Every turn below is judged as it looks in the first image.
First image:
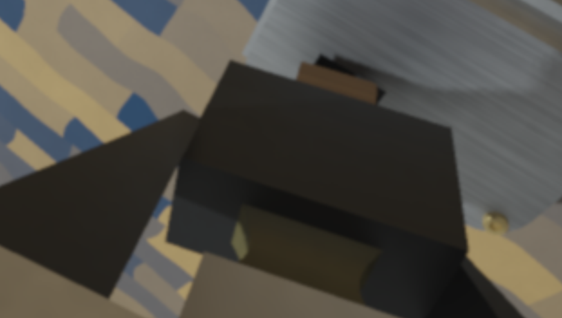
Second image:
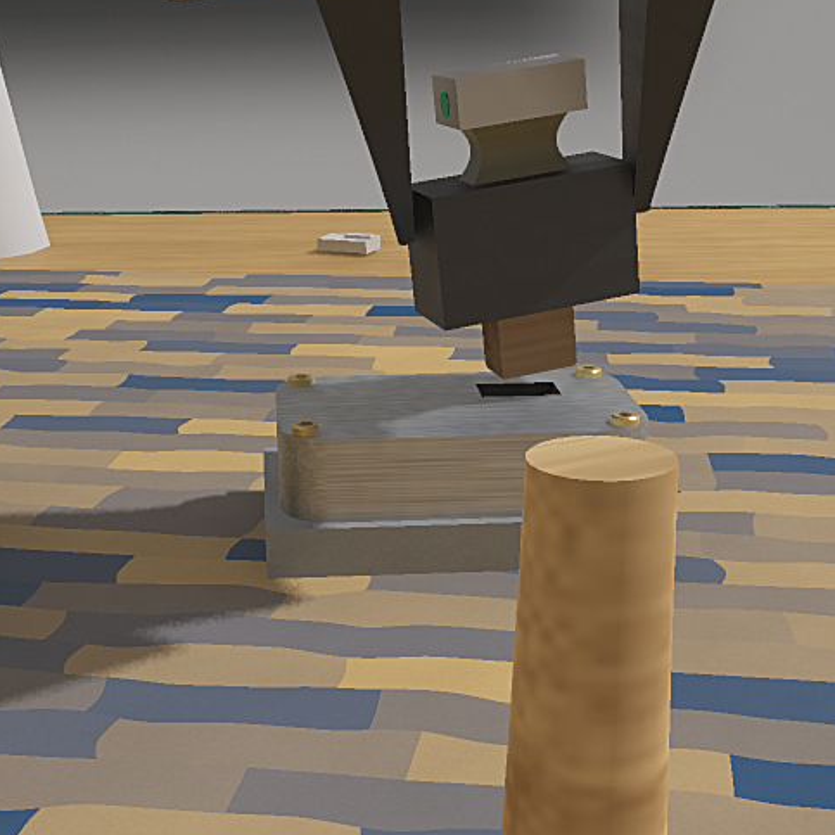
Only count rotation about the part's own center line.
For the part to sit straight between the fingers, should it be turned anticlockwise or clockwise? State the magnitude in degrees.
clockwise, 12°
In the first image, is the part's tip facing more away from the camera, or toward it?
away
